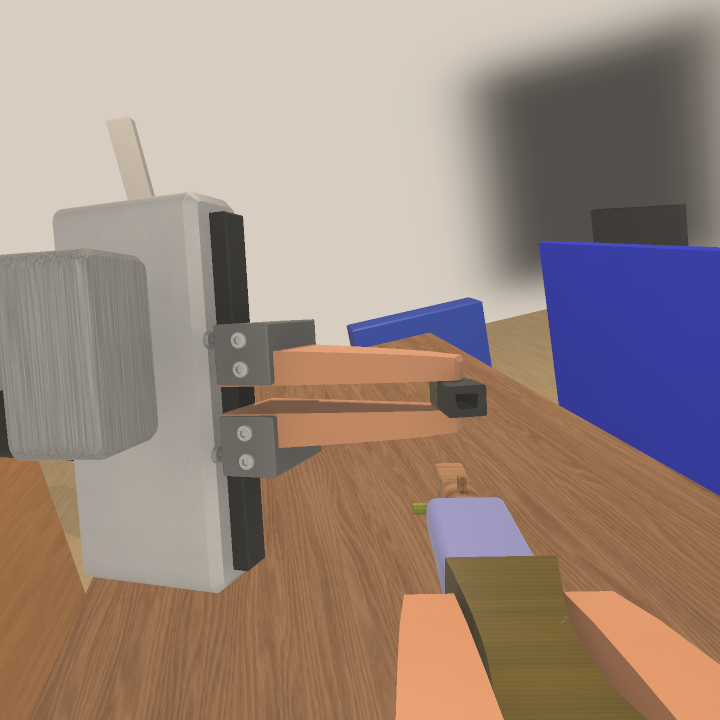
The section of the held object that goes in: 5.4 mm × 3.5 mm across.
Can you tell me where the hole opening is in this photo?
[467, 401]
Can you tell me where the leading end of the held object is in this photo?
[448, 469]
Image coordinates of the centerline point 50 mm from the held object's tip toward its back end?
[502, 611]
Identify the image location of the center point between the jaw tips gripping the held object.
[505, 623]
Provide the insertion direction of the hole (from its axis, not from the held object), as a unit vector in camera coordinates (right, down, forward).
[-0.07, -0.08, 0.99]
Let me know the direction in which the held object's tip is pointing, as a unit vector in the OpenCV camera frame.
[0.01, -0.18, 0.98]
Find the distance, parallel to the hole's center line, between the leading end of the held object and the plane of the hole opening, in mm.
23 mm
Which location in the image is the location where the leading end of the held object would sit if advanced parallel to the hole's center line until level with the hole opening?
[427, 445]
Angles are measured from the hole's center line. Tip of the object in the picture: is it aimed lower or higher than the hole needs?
higher
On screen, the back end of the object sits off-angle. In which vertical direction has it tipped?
Down
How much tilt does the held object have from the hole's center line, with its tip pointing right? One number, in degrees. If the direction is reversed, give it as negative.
4
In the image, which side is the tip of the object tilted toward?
Right
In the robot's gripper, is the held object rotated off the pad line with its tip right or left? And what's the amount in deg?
0°
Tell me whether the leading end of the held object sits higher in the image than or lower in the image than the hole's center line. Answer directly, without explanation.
lower
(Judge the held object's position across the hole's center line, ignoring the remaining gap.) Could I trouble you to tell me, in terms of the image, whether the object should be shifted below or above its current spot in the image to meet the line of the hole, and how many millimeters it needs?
Above, 11 mm
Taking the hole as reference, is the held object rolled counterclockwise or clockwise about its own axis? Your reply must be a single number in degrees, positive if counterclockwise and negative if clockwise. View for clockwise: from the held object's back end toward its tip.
-1
